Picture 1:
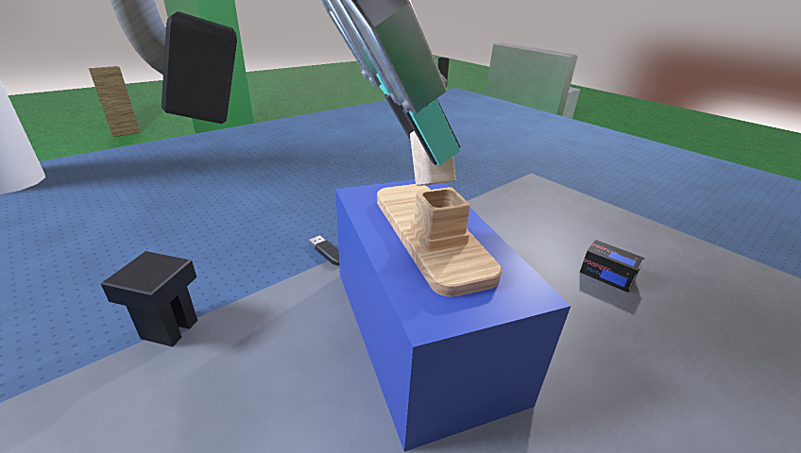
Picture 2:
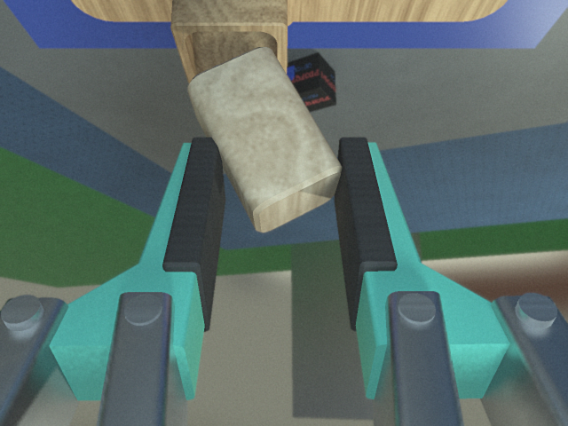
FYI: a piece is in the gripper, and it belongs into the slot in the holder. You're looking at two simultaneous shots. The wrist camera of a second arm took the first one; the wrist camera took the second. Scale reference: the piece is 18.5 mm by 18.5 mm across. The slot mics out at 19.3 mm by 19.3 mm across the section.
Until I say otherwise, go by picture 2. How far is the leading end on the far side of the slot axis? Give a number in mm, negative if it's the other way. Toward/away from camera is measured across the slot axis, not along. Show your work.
Picture 2: leading end at x=231, y=84, slot at x=233, y=59
Picture 1: leading end at x=435, y=184, slot at x=442, y=198
Let g be the gap along the axis, d the offset away from picture 2's camera, and s the offset to the right in picture 2
s ≈ -0.3 mm
In picture 2 it looks 4.9 mm out along the axis: 0.83 g + 0.56 d = 4.9
In picture 1 it looks -4.6 mm across the axis (right is positive): 0.93 d - 0.37 s = -4.6
Solving: g = 9.3 mm, d = -5.1 mm
So: -5.1

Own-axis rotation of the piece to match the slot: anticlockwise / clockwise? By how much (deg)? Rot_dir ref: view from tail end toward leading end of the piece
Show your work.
Across its leading end, its midline runs from x=194, y=100 to x=267, y=67
Matched to the slot, that would run from x=194, y=100 to x=267, y=67
So it's rolled about 0°
So: 0°

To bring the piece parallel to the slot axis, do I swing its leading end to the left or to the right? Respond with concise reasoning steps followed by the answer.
Leading end at x=231, y=84
20 mm back along its center line: x=276, y=163
If it were straight, that would be at x=229, y=174
The difference has a component of 47.1 px to the right
At about 5.12 px/mm, that's 47.1 / 5.12 = 9.2 mm
Its tail end leans asin(9.2 / 20) = 27° that way, so its leading end points to the left
So: right
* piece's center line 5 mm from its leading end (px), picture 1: x=434, y=174
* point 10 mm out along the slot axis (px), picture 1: x=444, y=182
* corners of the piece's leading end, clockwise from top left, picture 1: x=416, y=186, x=443, y=183, x=456, y=181, x=427, y=185
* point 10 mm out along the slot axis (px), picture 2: x=232, y=99
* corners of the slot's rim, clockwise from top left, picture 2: x=181, y=31, x=277, y=31, x=277, y=82, x=196, y=82
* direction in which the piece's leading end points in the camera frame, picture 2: [-0.47, -0.85, 0.25]
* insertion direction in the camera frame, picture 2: [0.00, -0.96, 0.29]
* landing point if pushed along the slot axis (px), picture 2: x=232, y=45
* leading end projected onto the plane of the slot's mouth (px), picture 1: x=434, y=199
